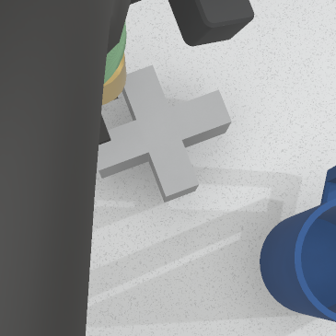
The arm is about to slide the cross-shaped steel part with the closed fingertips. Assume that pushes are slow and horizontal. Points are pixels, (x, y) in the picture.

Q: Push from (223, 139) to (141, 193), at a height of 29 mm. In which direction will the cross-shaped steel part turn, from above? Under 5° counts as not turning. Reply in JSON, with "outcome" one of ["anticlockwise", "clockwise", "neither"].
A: {"outcome": "clockwise"}
